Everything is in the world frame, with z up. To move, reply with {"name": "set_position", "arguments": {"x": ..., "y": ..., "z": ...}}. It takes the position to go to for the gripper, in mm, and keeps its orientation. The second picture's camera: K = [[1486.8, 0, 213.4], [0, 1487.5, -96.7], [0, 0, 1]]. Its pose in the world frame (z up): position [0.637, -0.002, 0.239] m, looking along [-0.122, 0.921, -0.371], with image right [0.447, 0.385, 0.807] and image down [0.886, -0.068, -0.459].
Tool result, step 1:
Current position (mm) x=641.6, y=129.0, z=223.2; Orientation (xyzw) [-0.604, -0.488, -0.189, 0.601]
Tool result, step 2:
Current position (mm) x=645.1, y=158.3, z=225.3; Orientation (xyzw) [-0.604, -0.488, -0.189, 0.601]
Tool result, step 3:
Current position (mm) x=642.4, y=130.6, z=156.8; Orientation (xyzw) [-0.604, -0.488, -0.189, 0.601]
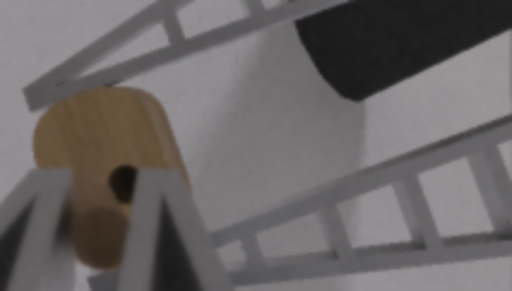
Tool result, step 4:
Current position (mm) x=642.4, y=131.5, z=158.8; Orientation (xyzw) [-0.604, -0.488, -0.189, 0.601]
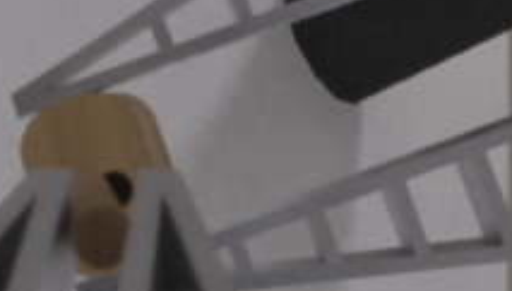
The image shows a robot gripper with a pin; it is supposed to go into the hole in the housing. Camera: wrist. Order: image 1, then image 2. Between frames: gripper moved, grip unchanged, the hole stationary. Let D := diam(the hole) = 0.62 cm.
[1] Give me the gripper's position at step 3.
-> x=642.4, y=130.6, z=156.8
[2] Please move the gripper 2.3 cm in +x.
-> {"name": "set_position", "arguments": {"x": 665.4, "y": 131.5, "z": 158.8}}
